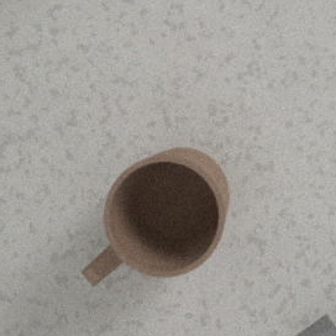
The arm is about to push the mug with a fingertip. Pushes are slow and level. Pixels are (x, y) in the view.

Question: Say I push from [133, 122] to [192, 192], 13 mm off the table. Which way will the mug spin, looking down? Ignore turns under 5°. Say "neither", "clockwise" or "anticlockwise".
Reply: clockwise
